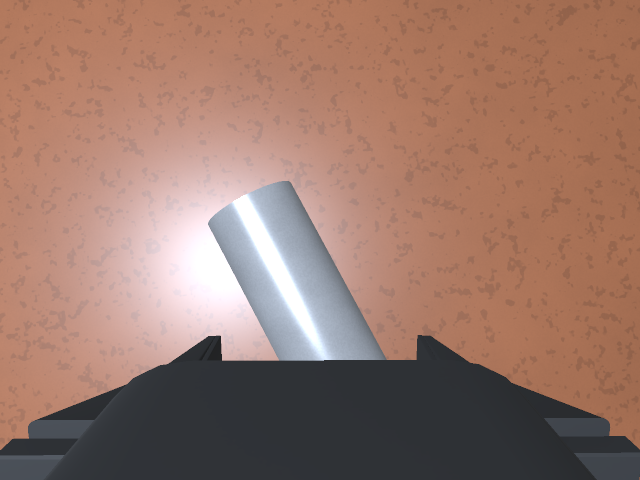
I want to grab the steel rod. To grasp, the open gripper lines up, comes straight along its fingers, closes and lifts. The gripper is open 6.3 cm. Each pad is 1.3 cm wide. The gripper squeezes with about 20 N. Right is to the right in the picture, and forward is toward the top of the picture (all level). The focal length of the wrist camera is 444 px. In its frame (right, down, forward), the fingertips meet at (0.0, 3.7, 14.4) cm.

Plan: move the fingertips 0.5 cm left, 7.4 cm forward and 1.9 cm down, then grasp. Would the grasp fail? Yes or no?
Yes
